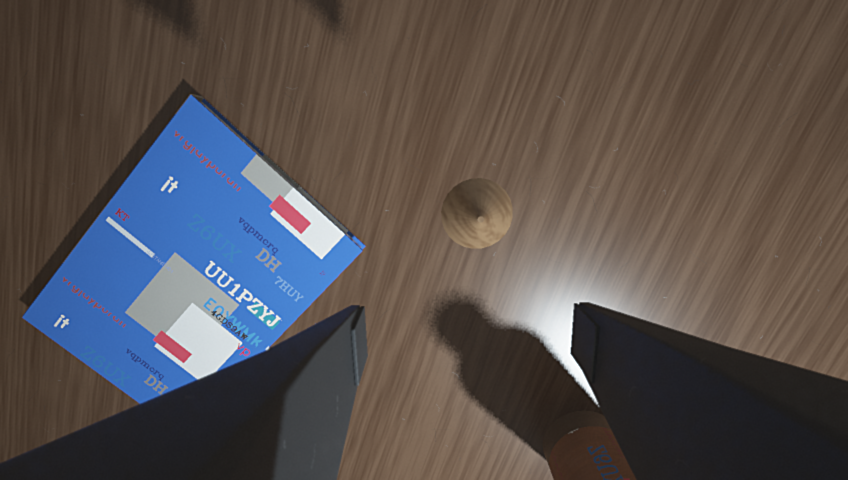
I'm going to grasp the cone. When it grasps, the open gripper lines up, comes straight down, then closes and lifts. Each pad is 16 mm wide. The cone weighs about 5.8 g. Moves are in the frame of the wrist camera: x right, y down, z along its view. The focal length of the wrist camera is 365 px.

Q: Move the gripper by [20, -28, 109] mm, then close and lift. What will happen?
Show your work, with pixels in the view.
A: Open fingertips: [430, 238] and [531, 236]
Their height above the table: 12 mm
Way in: clear.
The fingers overlap it by 4 mm from their tips.
They meet a corner or a slope.
That's too steep for friction to hold.
Answer: It slips out of the fingers as they lift.

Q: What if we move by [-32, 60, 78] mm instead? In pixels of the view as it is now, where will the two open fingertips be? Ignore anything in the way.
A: [327, 411] and [444, 411]

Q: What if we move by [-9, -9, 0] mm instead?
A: [334, 298] and [539, 295]

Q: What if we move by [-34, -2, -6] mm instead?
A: [238, 328] and [453, 325]

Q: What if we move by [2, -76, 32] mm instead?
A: [385, 108] and [543, 103]

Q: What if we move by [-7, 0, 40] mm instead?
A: [365, 306] and [513, 304]

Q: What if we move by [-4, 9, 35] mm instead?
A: [371, 330] and [524, 328]

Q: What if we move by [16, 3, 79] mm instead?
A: [423, 297] and [540, 295]

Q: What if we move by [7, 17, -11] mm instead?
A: [386, 409] and [617, 407]
